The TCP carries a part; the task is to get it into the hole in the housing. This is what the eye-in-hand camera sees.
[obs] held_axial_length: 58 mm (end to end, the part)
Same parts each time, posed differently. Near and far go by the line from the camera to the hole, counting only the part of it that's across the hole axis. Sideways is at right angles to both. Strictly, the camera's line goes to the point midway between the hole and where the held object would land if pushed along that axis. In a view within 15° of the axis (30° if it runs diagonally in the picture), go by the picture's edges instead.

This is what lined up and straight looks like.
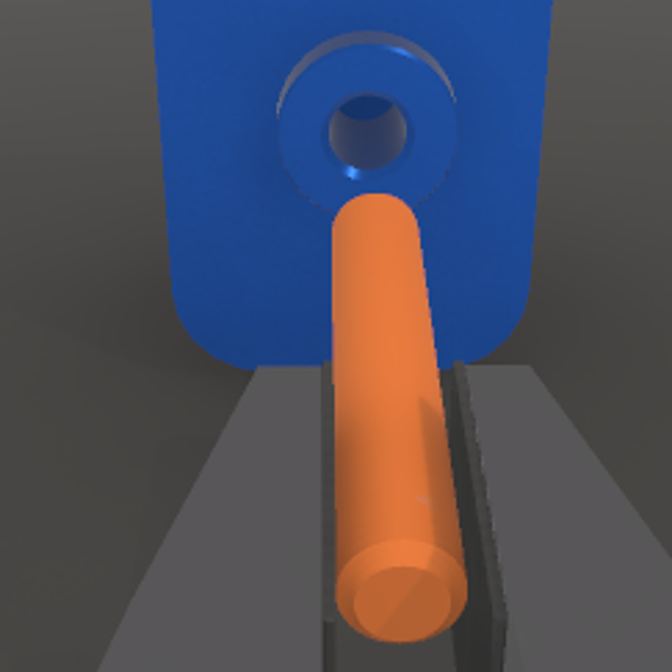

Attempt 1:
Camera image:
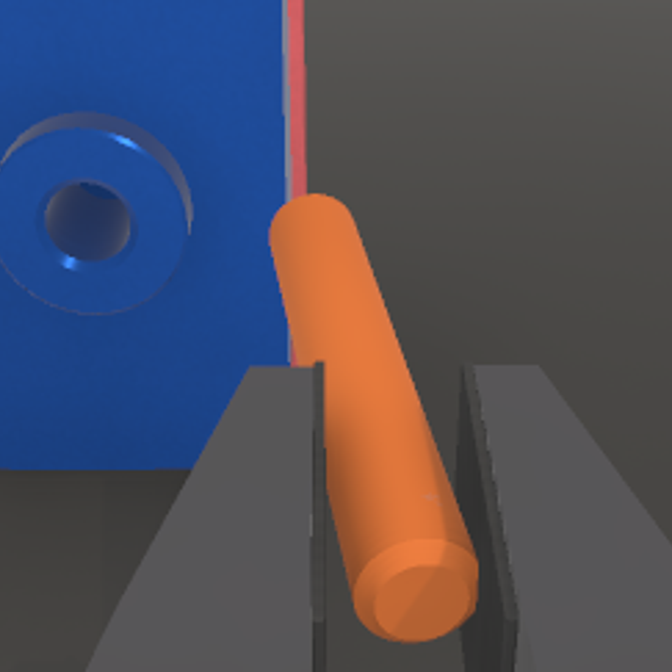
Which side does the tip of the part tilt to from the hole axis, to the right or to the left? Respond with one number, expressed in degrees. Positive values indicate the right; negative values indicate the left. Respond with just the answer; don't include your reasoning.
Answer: -7
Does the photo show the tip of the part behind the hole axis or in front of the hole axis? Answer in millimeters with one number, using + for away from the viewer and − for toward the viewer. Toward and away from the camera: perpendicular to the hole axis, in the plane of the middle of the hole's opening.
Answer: -8.0
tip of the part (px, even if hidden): (311, 229)
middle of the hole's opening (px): (86, 226)
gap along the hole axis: 7.5 mm

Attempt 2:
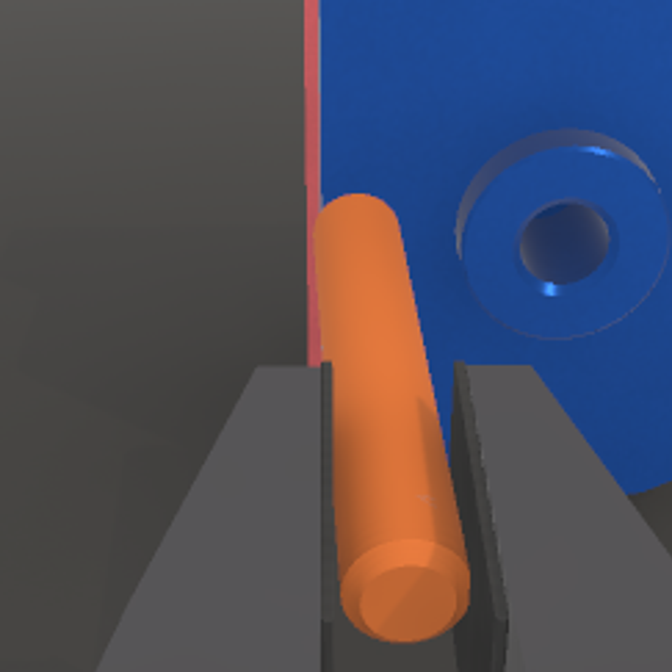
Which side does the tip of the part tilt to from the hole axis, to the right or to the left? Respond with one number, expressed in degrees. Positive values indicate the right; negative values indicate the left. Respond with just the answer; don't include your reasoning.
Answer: -1
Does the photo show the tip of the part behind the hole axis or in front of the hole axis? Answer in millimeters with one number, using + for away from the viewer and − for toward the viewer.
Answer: -7.6
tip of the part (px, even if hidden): (355, 229)
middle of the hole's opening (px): (566, 248)
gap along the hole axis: 0.2 mm

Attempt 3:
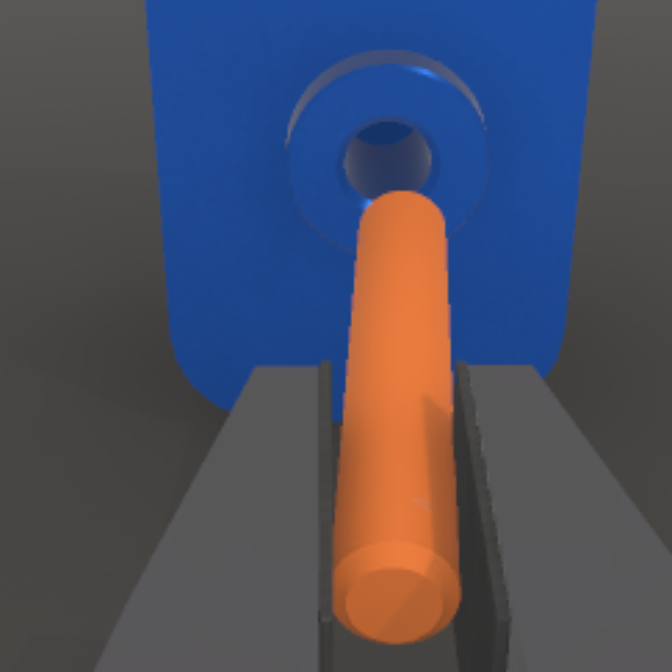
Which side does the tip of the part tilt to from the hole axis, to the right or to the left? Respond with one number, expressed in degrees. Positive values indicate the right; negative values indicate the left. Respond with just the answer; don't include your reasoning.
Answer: 3
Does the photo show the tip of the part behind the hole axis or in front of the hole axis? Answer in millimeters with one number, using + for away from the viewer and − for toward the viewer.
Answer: 3.0
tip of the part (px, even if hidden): (402, 226)
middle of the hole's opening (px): (388, 166)
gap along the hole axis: 8.5 mm

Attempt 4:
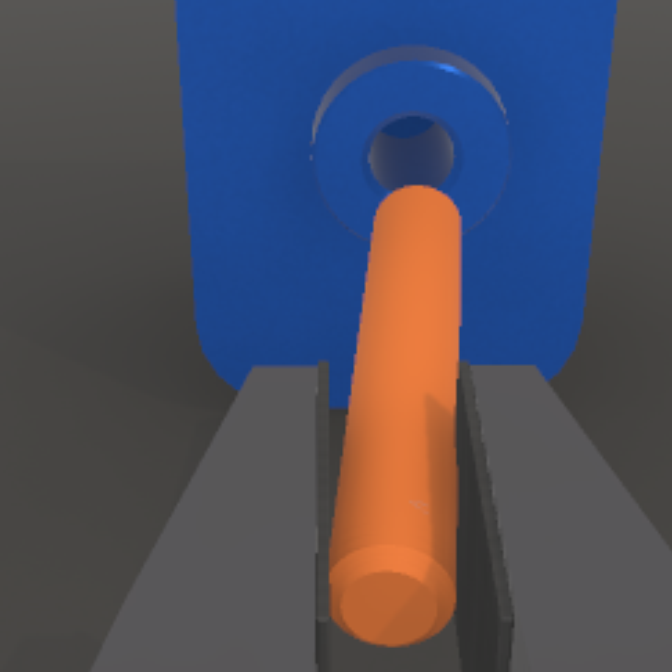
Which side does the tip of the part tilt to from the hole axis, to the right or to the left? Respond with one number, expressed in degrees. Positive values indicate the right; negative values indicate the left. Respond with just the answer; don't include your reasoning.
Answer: 5
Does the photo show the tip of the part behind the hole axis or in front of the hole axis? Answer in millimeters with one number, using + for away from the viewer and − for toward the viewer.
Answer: 1.5
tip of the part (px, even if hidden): (417, 221)
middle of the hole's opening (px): (412, 160)
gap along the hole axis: 11.9 mm

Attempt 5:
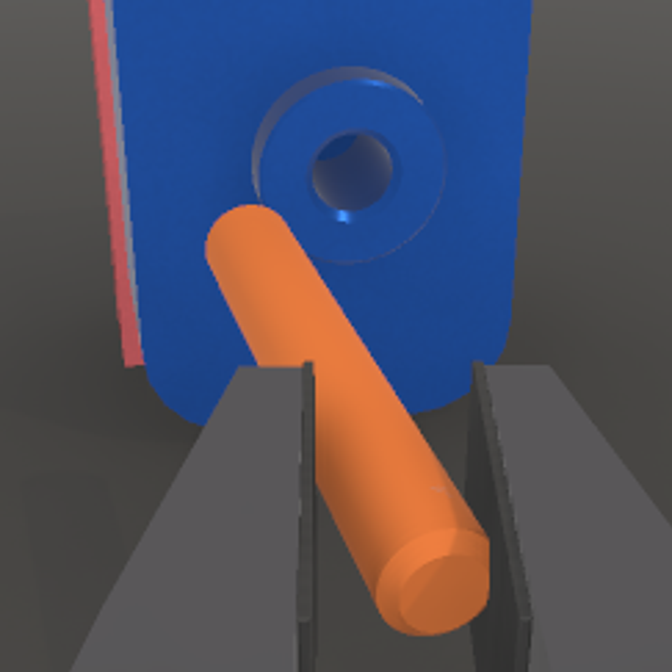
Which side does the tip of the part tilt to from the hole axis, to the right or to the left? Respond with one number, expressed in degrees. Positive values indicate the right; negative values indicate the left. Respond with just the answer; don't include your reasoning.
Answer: -4
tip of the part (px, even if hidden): (245, 241)
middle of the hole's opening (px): (354, 175)
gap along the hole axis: 15.3 mm

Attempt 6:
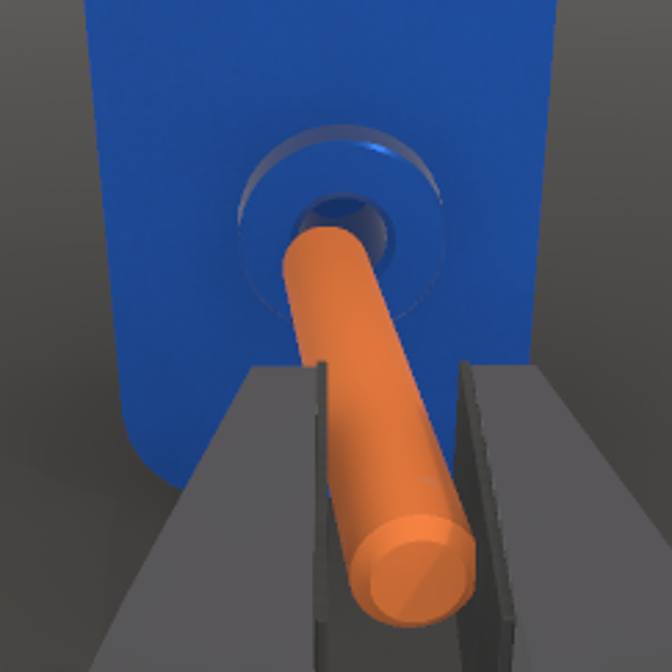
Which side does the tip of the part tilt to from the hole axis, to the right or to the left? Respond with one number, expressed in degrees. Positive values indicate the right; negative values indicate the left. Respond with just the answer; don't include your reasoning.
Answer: -4
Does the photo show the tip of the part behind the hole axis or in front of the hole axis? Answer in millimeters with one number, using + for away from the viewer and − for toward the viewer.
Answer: 1.3
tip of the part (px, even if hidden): (324, 263)
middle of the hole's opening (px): (342, 242)
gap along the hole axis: 1.5 mm

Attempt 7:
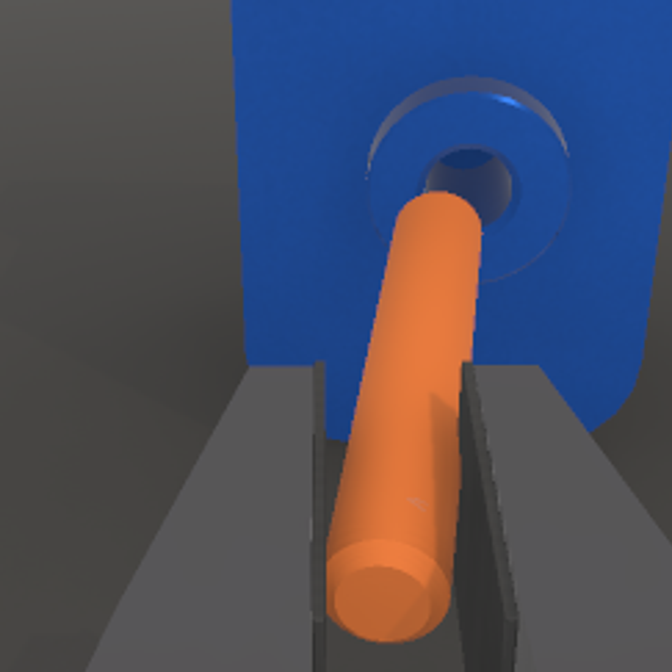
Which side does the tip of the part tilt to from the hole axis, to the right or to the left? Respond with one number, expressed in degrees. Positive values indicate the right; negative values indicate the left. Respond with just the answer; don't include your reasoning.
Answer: 4
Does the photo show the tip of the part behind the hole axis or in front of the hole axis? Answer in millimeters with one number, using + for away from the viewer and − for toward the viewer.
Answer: 0.4
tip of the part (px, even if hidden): (438, 227)
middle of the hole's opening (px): (468, 193)
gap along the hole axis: 7.2 mm
